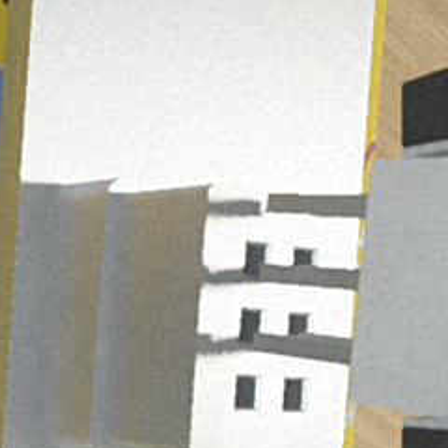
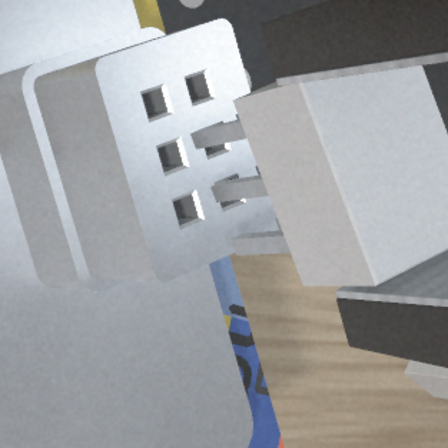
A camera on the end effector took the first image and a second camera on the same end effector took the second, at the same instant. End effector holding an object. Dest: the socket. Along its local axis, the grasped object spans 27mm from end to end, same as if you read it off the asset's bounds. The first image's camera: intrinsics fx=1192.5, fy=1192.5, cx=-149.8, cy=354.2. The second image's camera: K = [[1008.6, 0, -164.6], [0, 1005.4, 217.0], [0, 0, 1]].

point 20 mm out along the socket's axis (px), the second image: (303, 133)
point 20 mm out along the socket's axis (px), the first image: (422, 333)
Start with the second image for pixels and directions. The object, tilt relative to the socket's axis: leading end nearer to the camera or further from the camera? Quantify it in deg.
further, 5 degrees
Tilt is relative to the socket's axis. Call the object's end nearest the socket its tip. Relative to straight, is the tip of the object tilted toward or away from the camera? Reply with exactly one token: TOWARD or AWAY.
AWAY
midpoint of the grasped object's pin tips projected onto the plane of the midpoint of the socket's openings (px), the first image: (262, 274)
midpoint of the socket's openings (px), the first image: (276, 328)
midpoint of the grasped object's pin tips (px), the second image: (242, 181)
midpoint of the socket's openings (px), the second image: (194, 148)
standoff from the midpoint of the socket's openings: 4 mm
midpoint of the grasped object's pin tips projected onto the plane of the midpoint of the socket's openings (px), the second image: (222, 183)
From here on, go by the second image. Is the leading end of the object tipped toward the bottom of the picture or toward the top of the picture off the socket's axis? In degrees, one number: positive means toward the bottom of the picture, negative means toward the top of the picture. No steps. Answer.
3
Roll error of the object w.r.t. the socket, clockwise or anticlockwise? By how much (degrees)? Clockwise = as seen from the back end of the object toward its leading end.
anticlockwise, 3 degrees
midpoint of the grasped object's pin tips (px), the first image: (288, 274)
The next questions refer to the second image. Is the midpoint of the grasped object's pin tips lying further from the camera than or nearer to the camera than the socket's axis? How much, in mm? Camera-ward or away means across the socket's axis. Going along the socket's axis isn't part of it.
further, 4 mm
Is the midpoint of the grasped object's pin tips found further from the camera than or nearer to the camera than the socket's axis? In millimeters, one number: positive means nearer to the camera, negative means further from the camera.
-4
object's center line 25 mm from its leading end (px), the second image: (379, 160)
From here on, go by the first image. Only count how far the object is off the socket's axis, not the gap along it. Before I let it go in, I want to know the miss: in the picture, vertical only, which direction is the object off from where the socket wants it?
Up
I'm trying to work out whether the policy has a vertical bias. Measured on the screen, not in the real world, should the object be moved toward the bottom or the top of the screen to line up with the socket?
Bottom
